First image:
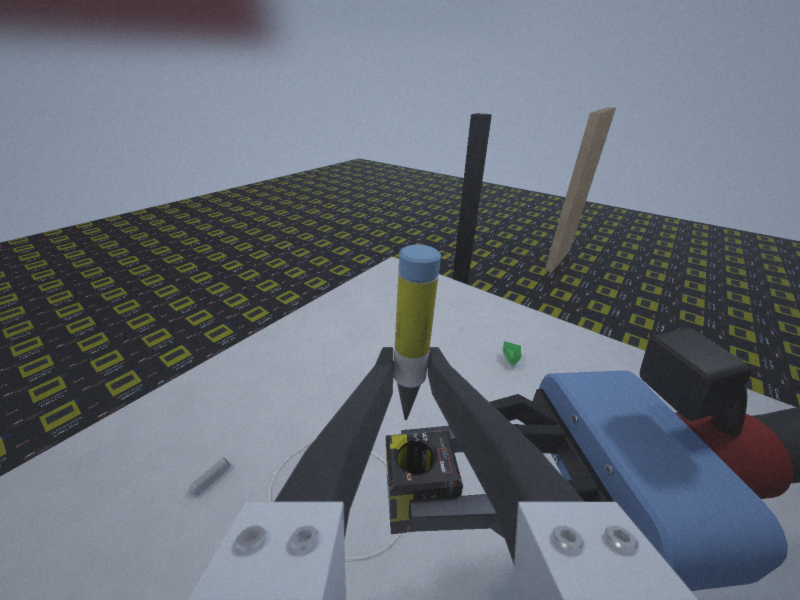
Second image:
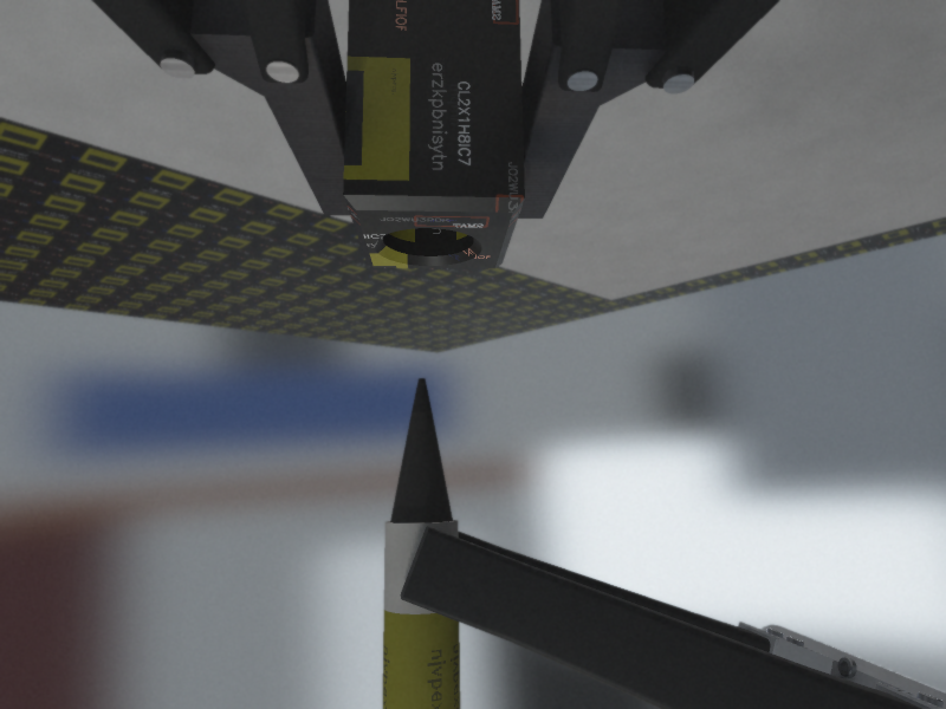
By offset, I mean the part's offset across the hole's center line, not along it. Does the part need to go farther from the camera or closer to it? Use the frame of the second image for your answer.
Closer to the camera, by 5.7 mm.
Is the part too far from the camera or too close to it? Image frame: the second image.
Too far from the camera, by 5.7 mm.
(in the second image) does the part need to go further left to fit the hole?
no
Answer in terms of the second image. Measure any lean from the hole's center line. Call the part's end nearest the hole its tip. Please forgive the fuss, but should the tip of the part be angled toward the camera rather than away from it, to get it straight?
Yes
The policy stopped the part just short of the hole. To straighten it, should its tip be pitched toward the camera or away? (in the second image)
Its tip should be pitched toward the camera.
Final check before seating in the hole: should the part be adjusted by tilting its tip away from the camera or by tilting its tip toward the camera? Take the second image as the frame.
It should be adjusted by tilting its tip 2.7° toward the camera.
